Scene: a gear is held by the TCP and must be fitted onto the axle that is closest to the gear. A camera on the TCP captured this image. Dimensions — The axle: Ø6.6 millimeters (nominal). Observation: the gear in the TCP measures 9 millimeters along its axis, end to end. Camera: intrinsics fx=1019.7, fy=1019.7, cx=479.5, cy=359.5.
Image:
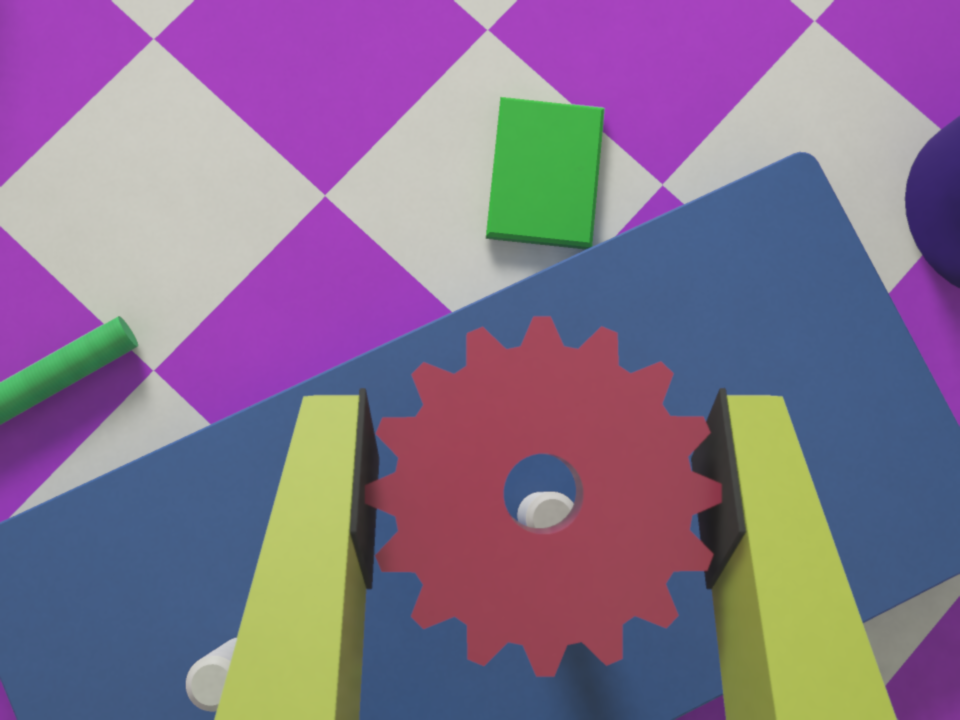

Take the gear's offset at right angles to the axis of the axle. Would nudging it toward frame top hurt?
Yes
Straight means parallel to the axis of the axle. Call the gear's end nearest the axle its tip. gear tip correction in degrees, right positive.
-2
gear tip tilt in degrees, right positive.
2
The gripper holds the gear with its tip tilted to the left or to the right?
The tip is tilted to the right.
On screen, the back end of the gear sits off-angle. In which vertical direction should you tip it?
Up
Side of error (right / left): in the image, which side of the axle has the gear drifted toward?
Left
